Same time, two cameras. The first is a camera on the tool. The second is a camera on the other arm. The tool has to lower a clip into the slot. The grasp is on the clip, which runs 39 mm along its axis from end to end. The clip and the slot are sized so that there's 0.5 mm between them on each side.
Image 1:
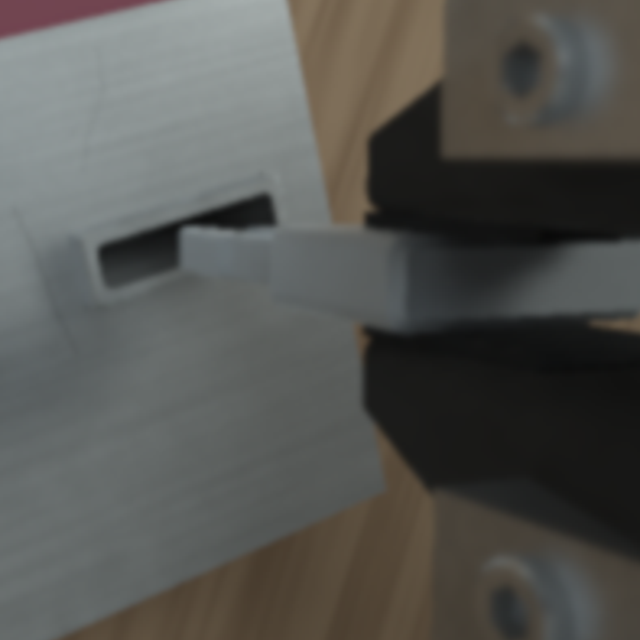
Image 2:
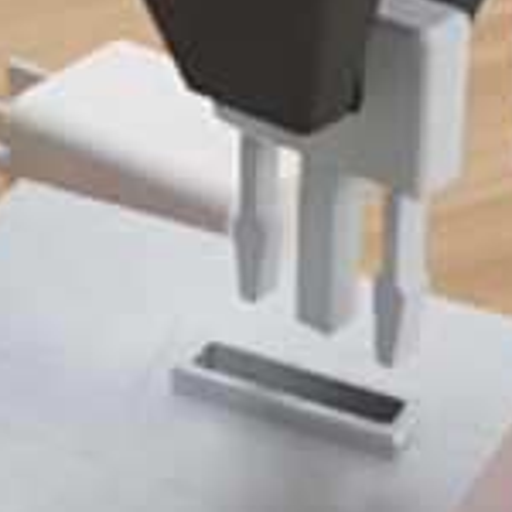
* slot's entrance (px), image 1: [190, 239]
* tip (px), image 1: [264, 247]
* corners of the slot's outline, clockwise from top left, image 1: [94, 245], [270, 190], [280, 234], [105, 292]
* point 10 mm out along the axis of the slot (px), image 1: [238, 244]
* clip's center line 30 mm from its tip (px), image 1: [454, 271]
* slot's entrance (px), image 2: [297, 382]
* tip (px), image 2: [325, 323]
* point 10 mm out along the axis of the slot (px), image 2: [302, 307]
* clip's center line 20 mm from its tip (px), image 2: [330, 159]
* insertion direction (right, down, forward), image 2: [0.05, 0.81, 0.59]
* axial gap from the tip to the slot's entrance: 9.7 mm
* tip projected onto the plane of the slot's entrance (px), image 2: [320, 397]
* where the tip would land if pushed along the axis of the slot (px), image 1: [216, 242]

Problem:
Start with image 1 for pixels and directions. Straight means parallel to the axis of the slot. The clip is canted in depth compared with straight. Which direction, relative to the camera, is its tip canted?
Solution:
Away from the camera

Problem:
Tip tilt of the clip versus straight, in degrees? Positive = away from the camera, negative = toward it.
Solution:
+2°

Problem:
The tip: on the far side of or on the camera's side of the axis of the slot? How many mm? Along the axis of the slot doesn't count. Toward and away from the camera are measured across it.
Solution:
far side, 3.5 mm

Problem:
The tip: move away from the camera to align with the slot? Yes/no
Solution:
no

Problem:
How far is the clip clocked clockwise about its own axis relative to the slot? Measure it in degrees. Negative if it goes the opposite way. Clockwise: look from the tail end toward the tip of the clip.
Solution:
15

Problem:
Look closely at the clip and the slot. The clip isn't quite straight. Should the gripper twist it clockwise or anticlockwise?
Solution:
anticlockwise
